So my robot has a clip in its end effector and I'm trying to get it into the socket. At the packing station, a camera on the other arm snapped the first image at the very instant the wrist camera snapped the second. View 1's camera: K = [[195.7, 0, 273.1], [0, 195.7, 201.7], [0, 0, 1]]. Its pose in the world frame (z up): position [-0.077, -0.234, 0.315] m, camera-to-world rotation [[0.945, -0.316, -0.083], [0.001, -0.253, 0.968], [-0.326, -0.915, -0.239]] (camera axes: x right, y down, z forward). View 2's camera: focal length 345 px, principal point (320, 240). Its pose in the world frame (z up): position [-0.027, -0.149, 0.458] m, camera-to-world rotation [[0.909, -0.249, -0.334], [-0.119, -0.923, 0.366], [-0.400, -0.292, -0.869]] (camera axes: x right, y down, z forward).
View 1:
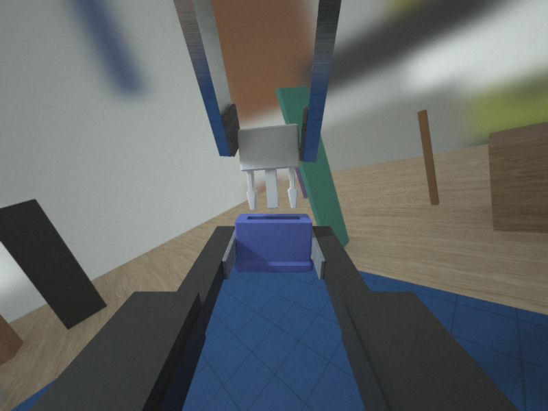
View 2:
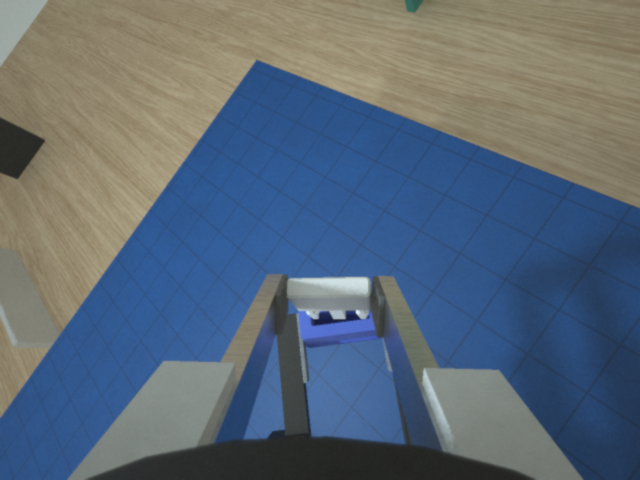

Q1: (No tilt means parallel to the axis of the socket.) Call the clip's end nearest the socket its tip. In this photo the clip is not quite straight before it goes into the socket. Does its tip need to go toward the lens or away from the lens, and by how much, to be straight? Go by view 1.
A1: Away from the lens, 2°
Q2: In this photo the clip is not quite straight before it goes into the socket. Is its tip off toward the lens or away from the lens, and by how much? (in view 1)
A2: Toward the lens, 2°
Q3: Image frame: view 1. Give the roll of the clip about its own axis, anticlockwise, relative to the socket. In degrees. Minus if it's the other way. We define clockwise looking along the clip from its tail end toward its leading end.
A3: -8
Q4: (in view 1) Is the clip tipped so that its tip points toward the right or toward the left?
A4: Its tip points toward the right.
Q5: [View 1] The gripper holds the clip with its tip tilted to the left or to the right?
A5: The tip is tilted to the right.
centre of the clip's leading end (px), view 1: (273, 207)
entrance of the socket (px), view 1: (273, 217)
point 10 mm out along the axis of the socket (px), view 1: (273, 202)
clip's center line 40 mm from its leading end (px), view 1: (268, 139)
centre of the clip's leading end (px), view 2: (339, 313)
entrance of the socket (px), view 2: (340, 315)
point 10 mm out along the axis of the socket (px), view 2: (339, 312)
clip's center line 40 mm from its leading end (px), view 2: (329, 291)
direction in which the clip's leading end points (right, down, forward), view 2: [0.16, 0.42, 0.89]
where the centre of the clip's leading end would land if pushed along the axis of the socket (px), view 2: (340, 316)
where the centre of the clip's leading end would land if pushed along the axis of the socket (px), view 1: (273, 217)
